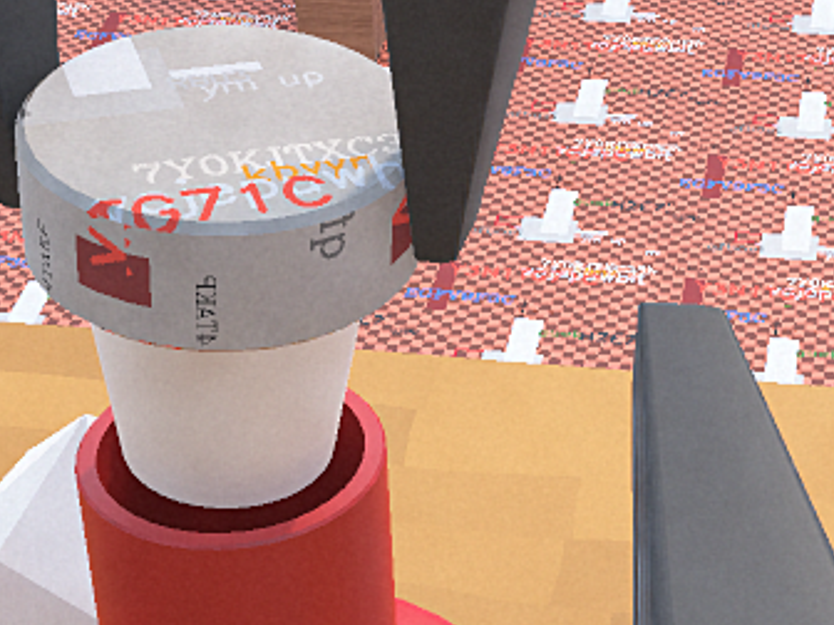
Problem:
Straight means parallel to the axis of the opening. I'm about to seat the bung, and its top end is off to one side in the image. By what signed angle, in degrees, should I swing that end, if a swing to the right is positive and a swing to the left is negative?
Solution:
-3.8°
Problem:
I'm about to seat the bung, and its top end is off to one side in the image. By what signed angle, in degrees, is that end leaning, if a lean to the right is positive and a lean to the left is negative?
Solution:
3.8°
